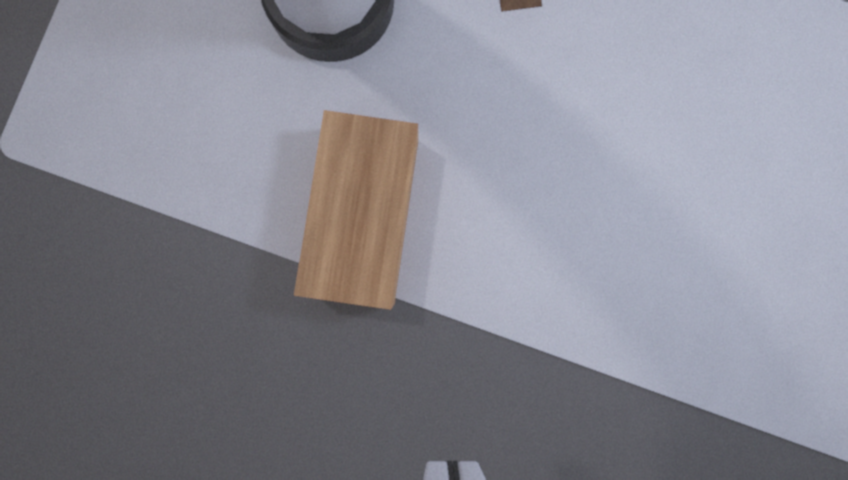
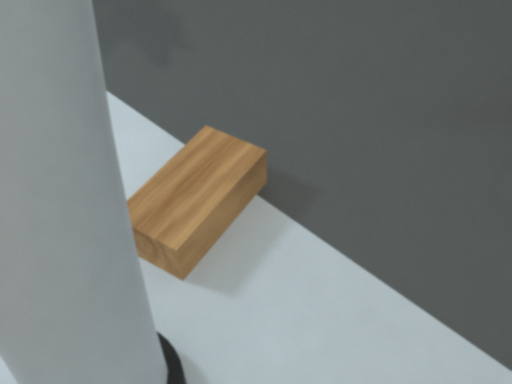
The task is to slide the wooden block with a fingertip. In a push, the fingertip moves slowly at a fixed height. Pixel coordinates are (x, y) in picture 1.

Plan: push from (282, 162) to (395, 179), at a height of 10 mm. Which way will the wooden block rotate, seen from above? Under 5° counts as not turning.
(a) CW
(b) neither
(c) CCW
a
